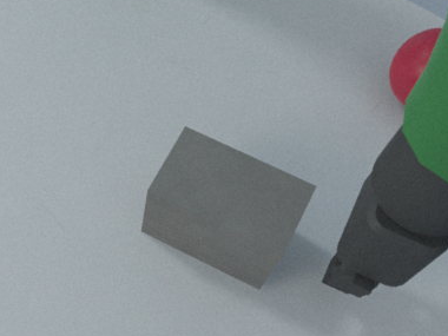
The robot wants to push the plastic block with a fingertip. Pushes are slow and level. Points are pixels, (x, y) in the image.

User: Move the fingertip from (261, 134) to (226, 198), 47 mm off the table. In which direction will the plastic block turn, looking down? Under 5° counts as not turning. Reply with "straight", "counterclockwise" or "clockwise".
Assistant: straight
